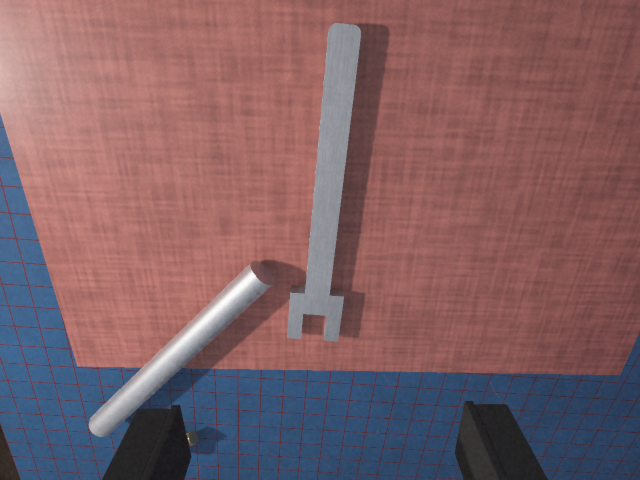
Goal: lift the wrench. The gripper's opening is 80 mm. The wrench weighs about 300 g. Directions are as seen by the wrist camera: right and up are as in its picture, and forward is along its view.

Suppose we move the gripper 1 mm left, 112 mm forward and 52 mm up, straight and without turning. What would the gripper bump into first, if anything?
Nothing

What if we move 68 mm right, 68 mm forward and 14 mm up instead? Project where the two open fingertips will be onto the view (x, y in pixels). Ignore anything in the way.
(382, 329) and (553, 327)

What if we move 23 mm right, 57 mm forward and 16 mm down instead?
(282, 405) and (464, 402)
